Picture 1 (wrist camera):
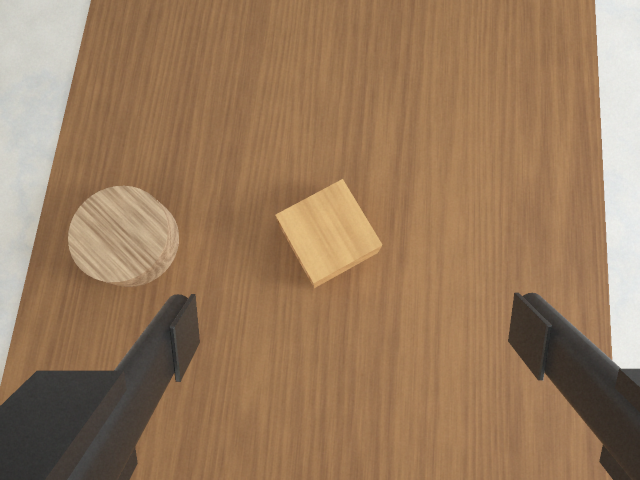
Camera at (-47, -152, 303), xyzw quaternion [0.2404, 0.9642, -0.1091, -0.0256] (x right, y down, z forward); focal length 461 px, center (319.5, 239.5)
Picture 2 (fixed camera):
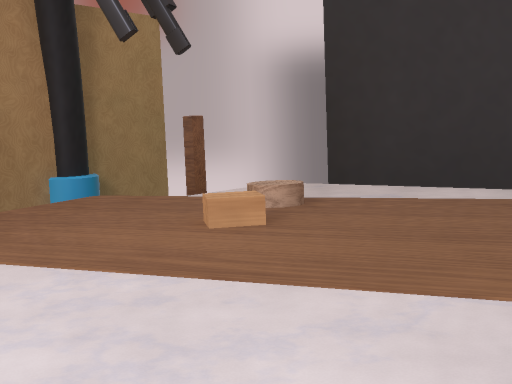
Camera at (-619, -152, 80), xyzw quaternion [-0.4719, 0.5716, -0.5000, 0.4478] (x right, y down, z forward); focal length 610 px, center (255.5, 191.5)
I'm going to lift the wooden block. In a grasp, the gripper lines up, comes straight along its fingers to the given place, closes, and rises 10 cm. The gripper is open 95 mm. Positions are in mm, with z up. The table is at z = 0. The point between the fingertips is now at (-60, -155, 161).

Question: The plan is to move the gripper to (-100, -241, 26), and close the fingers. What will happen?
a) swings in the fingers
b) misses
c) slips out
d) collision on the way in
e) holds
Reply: c
